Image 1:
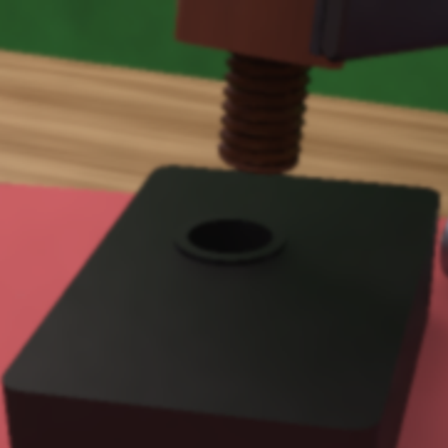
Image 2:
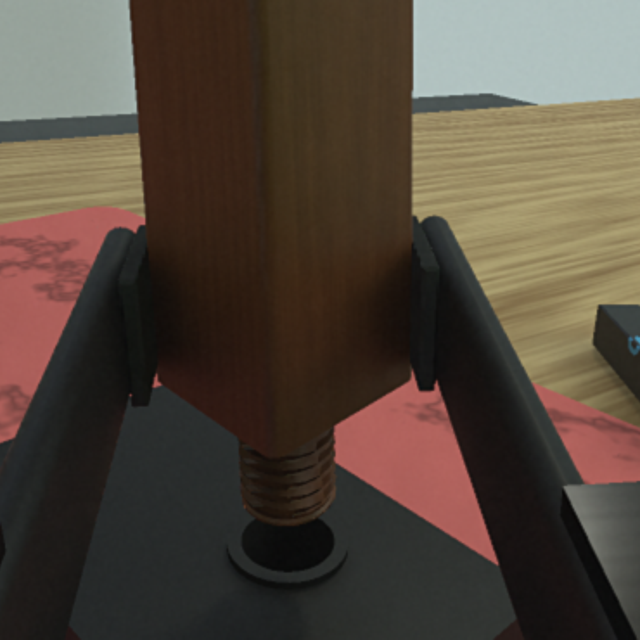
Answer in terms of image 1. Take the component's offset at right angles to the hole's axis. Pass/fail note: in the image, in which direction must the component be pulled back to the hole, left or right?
Left
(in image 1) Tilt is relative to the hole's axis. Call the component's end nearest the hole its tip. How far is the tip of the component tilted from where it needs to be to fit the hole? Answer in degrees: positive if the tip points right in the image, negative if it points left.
-5.8°
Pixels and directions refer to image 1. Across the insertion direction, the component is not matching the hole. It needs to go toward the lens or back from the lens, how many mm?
Toward the lens, 3.3 mm.
